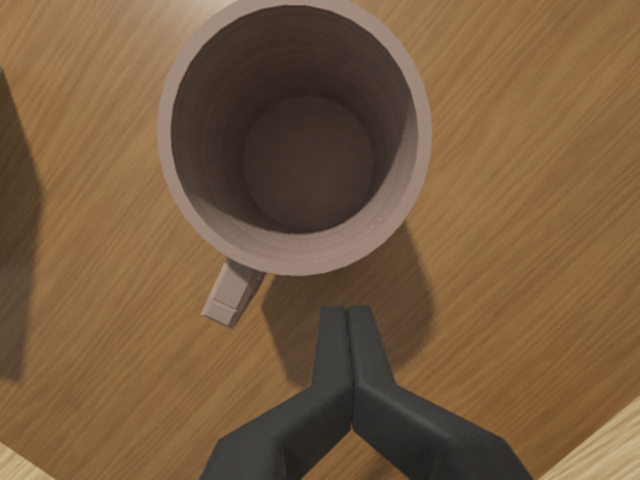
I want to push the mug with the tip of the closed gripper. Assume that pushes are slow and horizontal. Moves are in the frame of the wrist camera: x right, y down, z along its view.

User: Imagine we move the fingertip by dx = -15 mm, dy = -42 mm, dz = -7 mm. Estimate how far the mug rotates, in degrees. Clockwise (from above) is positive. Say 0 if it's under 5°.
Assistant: 0

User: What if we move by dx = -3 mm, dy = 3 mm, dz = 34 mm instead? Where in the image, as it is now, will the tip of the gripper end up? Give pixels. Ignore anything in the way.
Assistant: (331, 312)

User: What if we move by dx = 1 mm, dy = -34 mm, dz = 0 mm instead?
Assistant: (348, 226)
